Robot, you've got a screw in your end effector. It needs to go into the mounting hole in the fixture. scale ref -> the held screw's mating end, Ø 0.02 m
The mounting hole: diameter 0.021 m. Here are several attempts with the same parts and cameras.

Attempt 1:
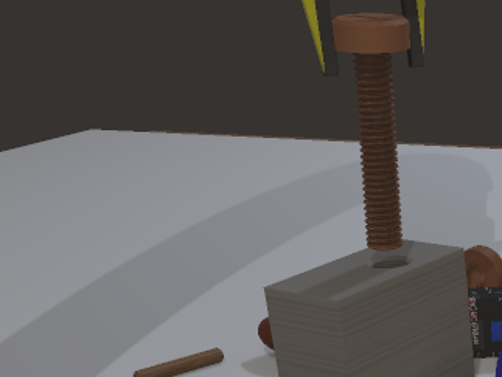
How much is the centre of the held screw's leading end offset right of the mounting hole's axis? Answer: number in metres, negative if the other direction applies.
-0.0016
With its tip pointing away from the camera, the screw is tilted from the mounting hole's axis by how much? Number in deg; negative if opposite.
2
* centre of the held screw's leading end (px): (384, 245)
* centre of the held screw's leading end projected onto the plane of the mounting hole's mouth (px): (386, 263)

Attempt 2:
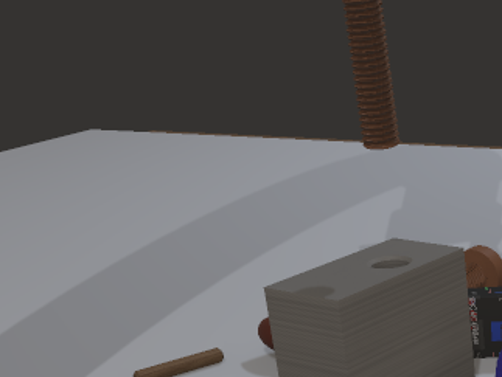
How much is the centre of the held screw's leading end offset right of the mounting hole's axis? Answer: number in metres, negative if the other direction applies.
0.0029
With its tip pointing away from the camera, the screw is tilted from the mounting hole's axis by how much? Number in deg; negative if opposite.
5
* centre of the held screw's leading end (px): (381, 144)
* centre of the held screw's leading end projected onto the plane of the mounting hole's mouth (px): (394, 260)

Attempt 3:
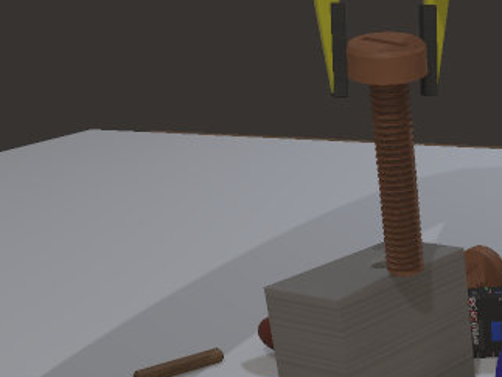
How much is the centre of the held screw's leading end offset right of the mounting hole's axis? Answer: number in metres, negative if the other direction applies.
0.0080
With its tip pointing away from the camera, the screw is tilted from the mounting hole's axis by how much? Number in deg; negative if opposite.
9
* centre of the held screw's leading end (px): (405, 268)
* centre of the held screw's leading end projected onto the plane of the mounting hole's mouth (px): (406, 275)

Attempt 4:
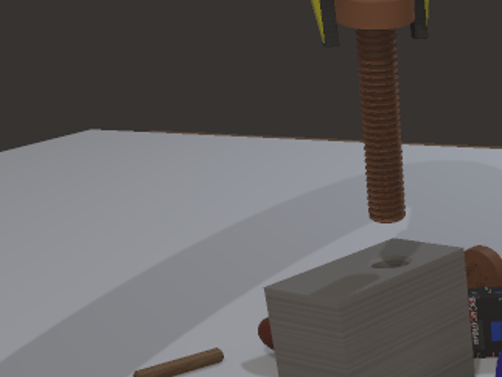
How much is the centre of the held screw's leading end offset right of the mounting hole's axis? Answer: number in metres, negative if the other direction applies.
0.0015
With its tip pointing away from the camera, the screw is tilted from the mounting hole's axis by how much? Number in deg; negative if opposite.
10
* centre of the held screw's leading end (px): (387, 216)
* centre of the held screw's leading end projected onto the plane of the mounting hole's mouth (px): (392, 265)
